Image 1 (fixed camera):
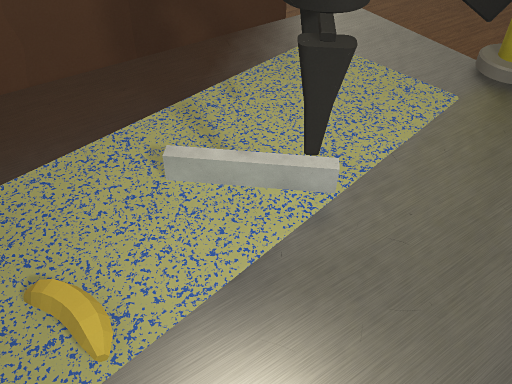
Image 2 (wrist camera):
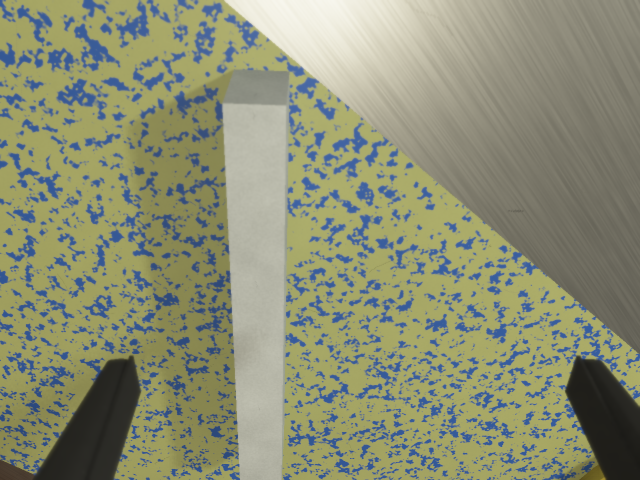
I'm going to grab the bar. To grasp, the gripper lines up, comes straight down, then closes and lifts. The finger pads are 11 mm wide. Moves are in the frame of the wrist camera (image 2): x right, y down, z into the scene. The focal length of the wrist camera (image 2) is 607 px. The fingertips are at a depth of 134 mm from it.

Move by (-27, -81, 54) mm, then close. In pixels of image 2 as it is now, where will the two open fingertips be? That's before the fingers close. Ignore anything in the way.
(103, 71) and (413, 74)

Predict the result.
It's held firmly, and lifts cleanly.
